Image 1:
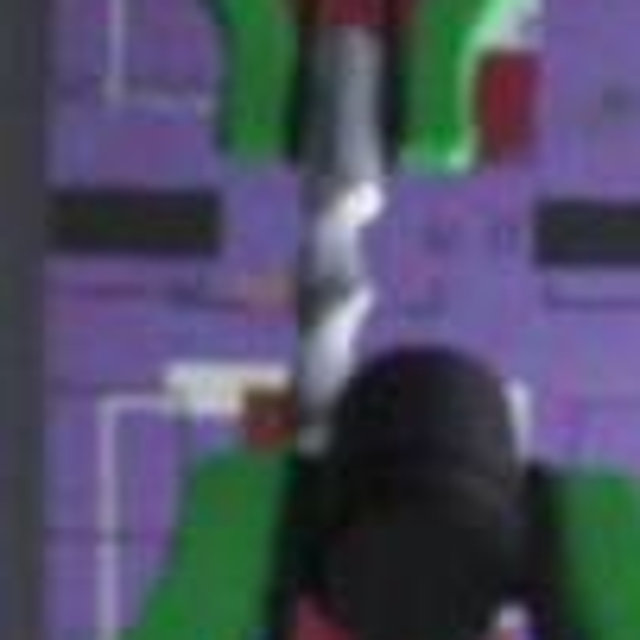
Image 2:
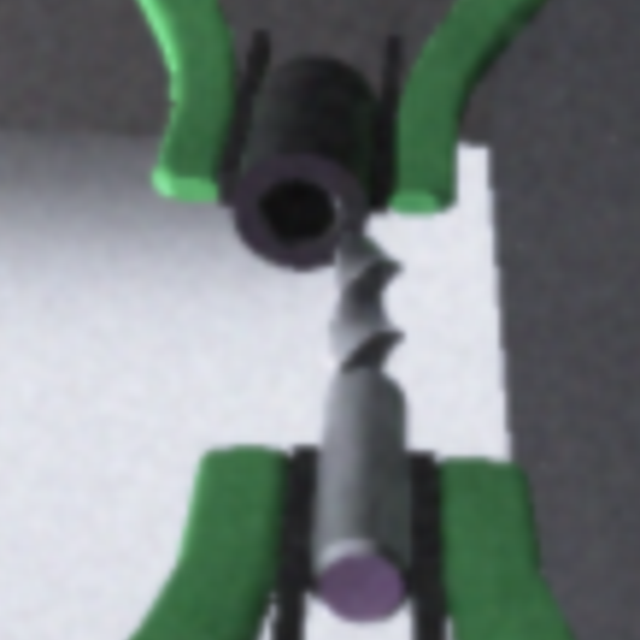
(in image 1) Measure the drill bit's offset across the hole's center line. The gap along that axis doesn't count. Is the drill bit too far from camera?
Yes
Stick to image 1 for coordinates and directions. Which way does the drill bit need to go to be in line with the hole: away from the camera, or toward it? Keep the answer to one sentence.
It needs to go toward the camera.
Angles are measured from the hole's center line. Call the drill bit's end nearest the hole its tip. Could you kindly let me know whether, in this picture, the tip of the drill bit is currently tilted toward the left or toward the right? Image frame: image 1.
The tip is tilted toward the right.
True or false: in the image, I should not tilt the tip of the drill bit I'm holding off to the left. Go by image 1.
False
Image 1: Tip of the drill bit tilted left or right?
Right
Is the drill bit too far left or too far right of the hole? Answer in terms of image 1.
left
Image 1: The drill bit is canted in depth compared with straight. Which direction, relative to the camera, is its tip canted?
Away from the camera
